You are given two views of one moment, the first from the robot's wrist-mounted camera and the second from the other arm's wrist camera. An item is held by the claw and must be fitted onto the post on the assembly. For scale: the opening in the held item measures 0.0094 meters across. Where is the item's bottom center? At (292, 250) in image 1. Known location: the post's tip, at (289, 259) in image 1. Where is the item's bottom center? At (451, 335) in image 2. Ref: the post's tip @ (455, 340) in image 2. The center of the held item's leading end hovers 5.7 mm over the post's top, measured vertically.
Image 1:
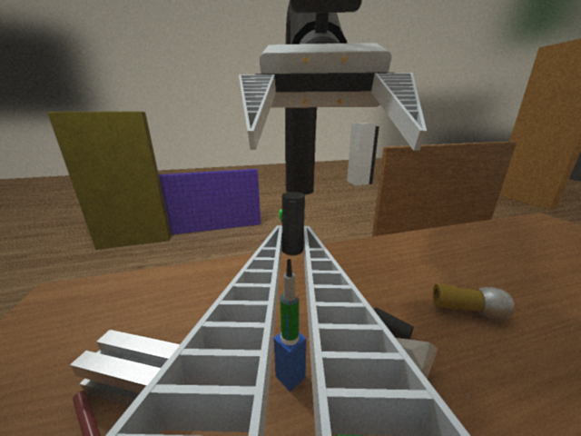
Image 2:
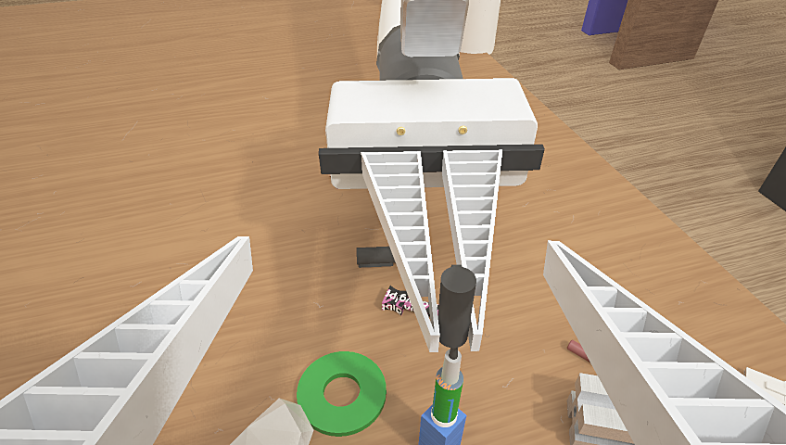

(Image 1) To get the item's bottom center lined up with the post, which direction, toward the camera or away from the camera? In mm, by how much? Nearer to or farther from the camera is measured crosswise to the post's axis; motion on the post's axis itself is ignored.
toward, 1.3 mm
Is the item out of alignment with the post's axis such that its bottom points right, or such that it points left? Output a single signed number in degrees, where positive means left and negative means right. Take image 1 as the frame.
1
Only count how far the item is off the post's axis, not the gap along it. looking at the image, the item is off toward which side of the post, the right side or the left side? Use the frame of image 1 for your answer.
the right side
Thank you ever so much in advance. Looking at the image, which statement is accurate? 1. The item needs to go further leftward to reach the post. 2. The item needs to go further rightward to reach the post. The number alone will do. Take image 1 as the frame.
1
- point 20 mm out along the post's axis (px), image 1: (288, 229)
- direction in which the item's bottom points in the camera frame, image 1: [-0.01, 0.93, 0.37]
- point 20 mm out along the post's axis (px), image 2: (460, 310)
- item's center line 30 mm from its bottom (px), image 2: (457, 286)
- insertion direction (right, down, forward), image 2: [-0.01, 0.75, 0.66]
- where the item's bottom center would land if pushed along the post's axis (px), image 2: (450, 343)
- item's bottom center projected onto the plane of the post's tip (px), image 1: (292, 258)
